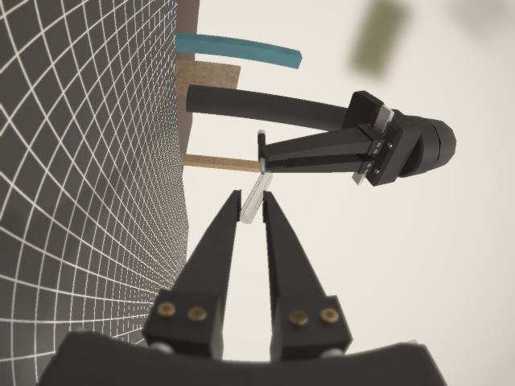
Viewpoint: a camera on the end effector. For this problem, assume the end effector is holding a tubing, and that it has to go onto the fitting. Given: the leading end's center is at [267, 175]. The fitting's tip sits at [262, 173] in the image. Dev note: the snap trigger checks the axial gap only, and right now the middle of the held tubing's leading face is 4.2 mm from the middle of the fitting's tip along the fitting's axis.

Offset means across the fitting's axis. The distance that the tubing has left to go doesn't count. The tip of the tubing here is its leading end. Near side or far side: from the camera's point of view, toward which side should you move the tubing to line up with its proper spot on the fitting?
Far side
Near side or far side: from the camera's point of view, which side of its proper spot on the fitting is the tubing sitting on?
Near side
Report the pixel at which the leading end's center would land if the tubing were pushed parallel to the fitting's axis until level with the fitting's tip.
[267, 171]
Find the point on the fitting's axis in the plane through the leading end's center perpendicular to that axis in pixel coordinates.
[262, 177]
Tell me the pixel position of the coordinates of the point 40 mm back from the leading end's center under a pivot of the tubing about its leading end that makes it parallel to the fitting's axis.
[269, 218]
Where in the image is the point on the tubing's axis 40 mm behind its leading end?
[247, 213]
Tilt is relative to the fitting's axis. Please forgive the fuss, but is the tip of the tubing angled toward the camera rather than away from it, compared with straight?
No
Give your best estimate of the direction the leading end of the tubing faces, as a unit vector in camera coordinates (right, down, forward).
[0.34, -0.62, 0.71]
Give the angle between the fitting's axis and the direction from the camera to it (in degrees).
43°
